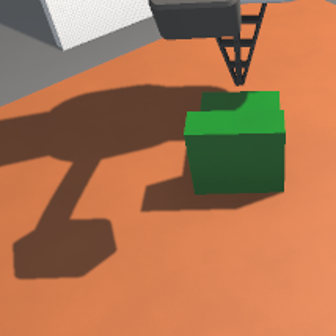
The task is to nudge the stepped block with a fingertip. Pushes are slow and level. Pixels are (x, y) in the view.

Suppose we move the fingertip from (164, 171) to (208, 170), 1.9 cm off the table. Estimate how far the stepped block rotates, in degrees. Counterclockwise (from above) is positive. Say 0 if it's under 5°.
17

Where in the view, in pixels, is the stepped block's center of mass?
(239, 140)

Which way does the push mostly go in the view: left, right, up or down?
right
